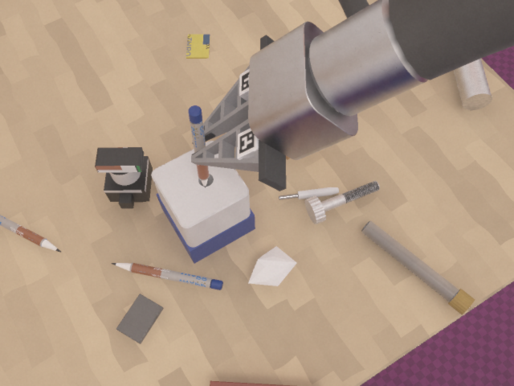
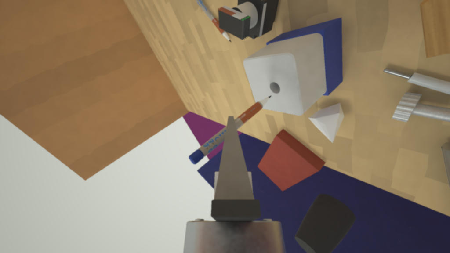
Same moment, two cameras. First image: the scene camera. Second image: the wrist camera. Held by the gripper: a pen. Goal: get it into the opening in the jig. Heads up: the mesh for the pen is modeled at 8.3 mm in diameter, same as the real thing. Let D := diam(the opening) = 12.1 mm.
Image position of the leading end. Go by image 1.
(205, 187)
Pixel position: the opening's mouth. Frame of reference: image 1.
(205, 179)
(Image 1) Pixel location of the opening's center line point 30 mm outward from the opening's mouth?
(201, 160)
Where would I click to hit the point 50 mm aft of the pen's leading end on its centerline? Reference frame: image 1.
(200, 152)
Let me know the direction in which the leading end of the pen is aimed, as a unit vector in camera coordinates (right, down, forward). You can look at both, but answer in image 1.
[-0.02, 0.47, 0.88]
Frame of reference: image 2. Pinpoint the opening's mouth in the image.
(274, 87)
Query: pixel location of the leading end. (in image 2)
(271, 95)
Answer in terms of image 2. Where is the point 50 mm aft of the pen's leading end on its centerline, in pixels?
(236, 124)
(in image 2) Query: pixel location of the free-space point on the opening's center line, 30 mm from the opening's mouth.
(253, 104)
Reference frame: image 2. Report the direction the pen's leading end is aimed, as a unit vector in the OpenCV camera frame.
[0.72, -0.57, 0.40]
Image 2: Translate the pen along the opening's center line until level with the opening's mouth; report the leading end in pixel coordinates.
(273, 94)
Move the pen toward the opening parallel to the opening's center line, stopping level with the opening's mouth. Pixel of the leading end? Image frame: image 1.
(205, 189)
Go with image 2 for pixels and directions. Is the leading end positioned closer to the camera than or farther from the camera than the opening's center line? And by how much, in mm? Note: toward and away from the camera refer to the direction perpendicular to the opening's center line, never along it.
farther, 7.5 mm
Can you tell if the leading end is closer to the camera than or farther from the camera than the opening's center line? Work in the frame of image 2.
farther
